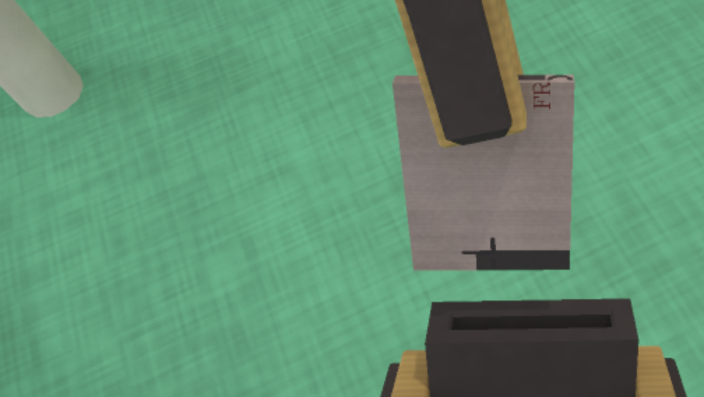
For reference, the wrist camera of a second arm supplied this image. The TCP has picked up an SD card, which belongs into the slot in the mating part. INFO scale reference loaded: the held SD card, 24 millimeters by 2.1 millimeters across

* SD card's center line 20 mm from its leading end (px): (487, 155)
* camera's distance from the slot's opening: 13.1 cm
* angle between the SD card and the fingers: 13.7 degrees
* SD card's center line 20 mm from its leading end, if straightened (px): (486, 148)

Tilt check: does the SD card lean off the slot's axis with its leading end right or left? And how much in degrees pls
left, 0.2 degrees

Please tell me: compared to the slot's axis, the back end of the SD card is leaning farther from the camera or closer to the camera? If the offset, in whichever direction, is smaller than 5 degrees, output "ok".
closer
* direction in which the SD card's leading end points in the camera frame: [0.01, 0.83, 0.56]
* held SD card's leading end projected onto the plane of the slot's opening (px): (494, 319)
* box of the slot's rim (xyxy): [450, 311, 612, 328]
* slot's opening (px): (531, 320)
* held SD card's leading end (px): (491, 266)

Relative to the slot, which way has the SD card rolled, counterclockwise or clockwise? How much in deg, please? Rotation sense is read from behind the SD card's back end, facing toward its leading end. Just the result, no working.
clockwise, 0.7 degrees
